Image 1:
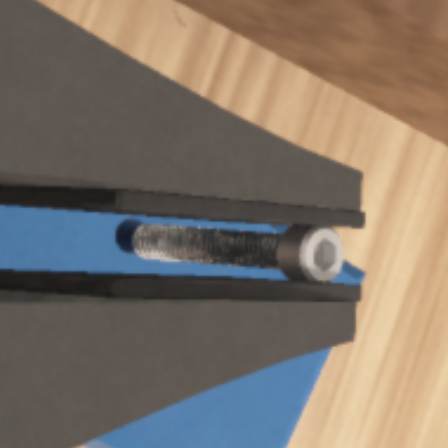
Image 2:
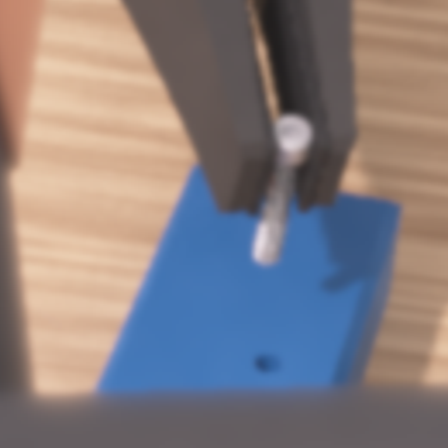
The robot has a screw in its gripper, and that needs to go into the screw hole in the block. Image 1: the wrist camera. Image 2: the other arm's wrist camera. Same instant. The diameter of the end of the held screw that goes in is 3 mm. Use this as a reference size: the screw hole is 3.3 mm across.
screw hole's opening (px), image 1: [132, 236]
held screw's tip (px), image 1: [146, 241]
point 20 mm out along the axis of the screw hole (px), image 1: [239, 240]
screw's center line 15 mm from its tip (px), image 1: [271, 250]
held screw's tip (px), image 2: [267, 254]
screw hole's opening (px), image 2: [268, 363]
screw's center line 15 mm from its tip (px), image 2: [284, 167]
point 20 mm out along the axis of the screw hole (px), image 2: [286, 219]
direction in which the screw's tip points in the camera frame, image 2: [-0.21, 0.73, 0.65]
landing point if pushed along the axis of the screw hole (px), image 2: [256, 339]
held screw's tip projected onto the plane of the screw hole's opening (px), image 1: [85, 238]
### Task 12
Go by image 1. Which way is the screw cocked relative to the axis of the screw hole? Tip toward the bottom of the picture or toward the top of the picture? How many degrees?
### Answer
up, 1 degree
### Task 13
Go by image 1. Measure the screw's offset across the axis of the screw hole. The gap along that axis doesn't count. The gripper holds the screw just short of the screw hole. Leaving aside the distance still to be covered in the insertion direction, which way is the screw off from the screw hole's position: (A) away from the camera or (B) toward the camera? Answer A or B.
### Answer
B
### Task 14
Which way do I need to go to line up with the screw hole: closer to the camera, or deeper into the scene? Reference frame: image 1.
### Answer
Deeper into the scene.
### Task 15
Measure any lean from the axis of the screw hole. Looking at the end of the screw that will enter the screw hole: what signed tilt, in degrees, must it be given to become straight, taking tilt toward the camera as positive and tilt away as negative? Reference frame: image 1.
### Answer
-14°
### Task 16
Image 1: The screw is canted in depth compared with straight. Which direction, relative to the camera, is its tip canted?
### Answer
Toward the camera
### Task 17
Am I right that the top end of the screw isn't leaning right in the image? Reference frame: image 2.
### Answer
No
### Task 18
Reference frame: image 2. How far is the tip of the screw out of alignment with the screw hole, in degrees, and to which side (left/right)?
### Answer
3 degrees, left
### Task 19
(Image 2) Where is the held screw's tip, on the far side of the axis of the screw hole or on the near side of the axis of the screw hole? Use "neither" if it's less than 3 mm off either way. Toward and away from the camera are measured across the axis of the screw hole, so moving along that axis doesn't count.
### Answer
far side
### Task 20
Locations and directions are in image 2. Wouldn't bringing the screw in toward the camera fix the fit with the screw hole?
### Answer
Yes
